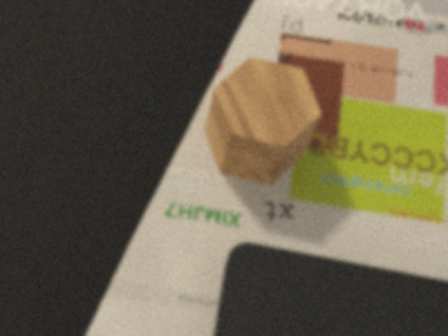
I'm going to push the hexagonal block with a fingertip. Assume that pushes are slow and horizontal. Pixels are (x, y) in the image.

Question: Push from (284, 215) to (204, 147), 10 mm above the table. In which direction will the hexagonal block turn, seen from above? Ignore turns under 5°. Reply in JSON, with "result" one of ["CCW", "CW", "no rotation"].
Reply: {"result": "CW"}
